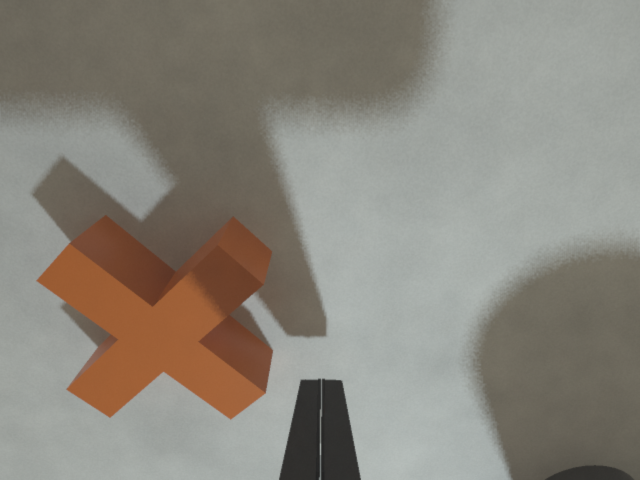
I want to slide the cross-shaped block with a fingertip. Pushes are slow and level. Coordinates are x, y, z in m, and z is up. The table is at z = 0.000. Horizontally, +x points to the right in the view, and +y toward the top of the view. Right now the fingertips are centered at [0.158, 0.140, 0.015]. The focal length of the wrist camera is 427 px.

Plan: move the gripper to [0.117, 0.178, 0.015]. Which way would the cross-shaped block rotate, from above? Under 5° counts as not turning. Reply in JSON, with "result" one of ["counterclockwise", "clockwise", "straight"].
{"result": "counterclockwise"}

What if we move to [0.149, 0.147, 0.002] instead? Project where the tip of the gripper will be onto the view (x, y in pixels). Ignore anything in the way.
[296, 345]

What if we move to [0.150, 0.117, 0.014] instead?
[300, 429]

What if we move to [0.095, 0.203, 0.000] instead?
[125, 200]

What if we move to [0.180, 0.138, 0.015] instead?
[385, 391]

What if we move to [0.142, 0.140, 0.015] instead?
[274, 385]
